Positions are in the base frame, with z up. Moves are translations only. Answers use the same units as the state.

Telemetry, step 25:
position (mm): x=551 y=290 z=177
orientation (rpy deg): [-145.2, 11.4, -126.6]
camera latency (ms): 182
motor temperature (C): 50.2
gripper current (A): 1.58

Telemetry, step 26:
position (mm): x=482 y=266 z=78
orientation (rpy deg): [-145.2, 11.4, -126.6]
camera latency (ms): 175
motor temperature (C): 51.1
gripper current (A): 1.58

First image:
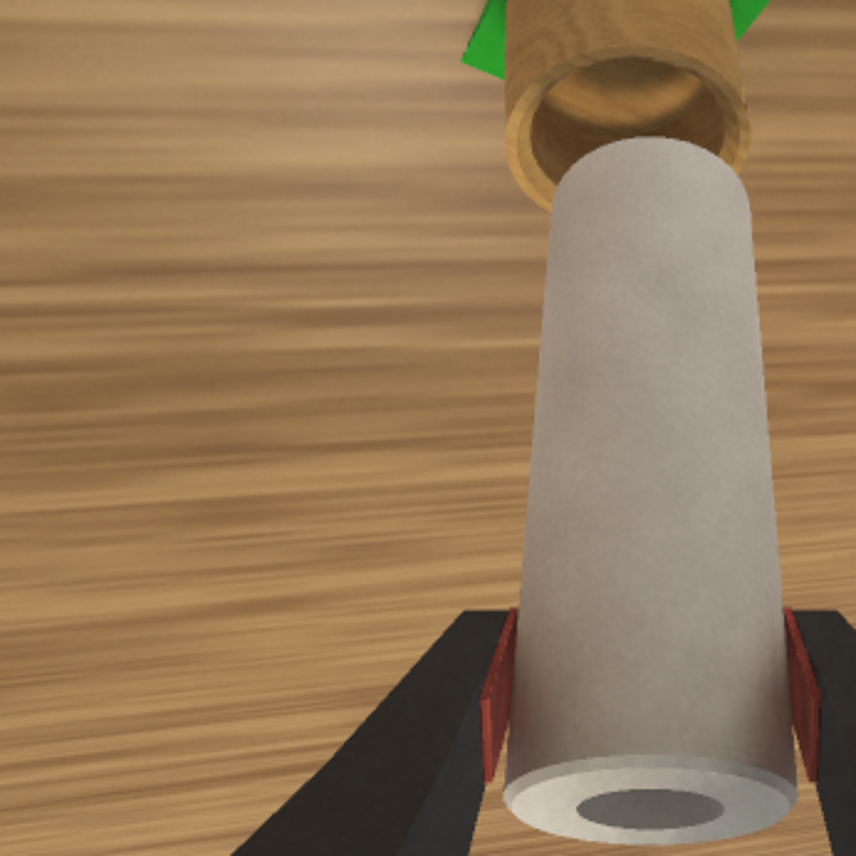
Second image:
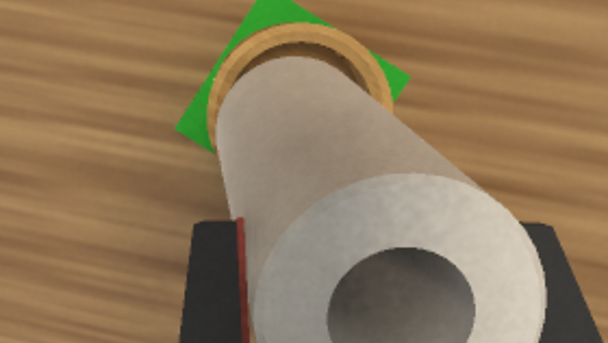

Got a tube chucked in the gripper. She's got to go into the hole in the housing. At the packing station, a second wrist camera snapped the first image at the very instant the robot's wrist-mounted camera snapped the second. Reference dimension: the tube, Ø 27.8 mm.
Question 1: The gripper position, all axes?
x=482 y=266 z=78
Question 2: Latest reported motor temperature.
51.1 C
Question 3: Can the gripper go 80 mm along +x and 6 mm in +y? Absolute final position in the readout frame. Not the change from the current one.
x=562 y=272 z=78
